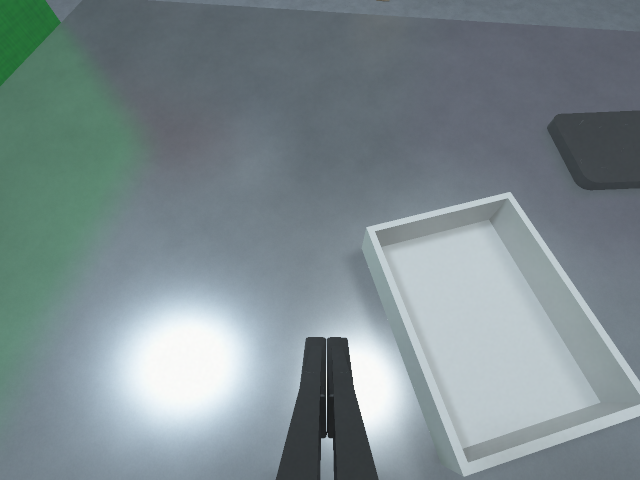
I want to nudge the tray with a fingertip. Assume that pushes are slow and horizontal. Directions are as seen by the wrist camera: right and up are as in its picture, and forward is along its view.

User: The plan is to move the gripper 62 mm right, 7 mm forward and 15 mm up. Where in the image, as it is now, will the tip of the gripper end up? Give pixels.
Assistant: [437, 321]

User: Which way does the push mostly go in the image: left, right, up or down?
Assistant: right

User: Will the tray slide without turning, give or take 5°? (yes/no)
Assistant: yes
